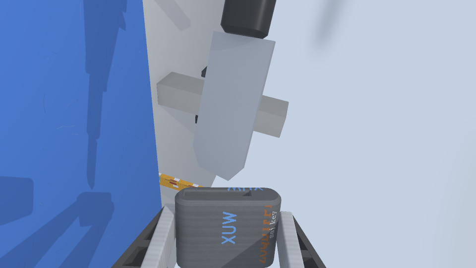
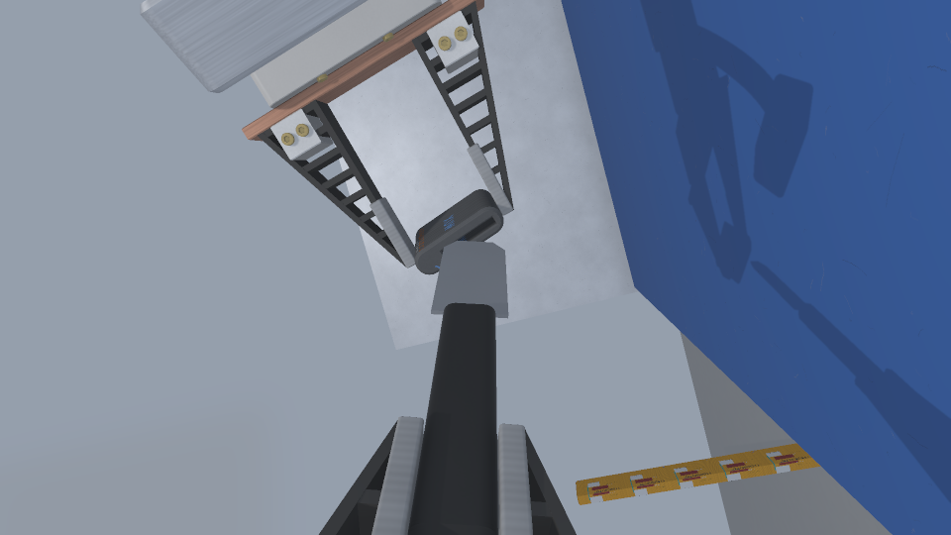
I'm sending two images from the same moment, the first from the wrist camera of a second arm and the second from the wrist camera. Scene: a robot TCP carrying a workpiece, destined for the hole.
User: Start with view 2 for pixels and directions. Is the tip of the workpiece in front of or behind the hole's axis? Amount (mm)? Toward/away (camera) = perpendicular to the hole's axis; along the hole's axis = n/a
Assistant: 1 mm in front

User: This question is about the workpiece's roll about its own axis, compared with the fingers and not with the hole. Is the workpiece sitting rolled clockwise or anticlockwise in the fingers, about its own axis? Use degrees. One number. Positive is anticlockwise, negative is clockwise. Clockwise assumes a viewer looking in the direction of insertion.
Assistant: 1

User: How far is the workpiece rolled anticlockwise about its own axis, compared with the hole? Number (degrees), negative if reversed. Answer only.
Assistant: -36

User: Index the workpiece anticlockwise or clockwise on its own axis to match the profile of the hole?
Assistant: Anticlockwise

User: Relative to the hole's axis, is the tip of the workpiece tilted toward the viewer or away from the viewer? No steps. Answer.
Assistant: Toward

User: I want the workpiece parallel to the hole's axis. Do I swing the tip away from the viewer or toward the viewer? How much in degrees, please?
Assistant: 4° away
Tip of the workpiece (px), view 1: (213, 173)
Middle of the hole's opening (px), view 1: (217, 192)
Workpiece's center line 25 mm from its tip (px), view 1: (225, 117)
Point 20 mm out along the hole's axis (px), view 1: (219, 150)
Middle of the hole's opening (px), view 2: (469, 237)
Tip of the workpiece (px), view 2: (475, 242)
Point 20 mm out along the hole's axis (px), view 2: (473, 253)
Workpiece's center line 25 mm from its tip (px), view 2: (473, 269)
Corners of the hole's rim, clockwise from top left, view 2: (441, 251), (492, 217), (496, 223), (446, 257)
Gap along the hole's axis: 10 mm
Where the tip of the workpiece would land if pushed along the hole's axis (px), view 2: (472, 235)
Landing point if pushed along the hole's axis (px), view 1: (212, 192)

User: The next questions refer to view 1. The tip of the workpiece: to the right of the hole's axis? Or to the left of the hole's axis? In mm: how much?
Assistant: 2 mm left

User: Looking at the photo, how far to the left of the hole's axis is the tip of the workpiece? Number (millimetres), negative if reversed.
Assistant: 2

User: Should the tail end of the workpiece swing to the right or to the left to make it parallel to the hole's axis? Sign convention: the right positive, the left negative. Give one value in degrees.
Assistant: -10

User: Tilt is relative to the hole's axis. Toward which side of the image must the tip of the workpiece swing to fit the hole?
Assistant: Right
